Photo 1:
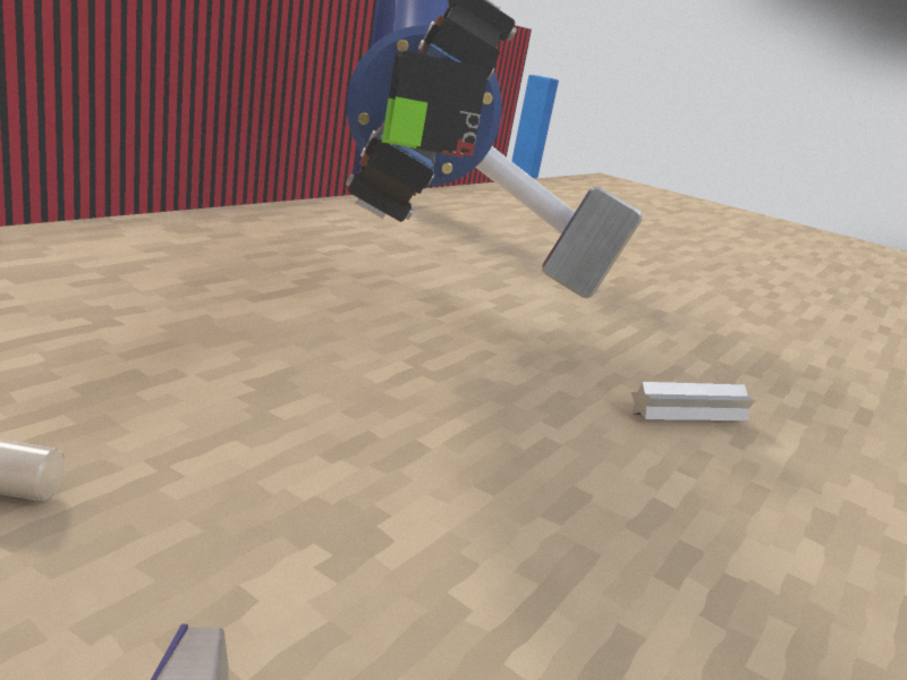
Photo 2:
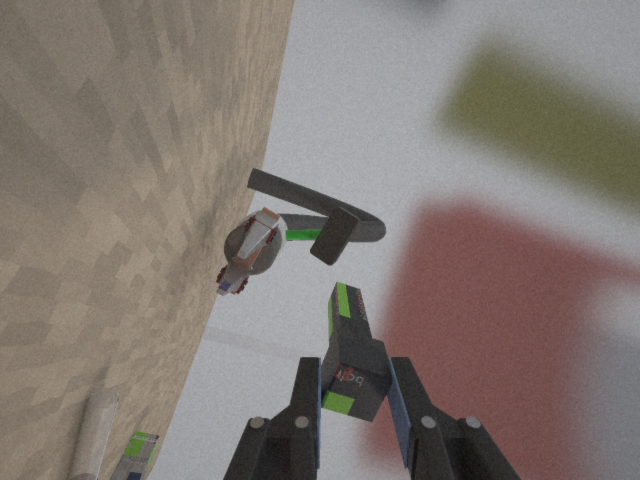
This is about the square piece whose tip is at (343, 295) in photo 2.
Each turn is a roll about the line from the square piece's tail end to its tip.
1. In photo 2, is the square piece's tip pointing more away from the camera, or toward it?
Away
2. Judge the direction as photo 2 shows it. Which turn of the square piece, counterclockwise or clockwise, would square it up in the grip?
Counterclockwise
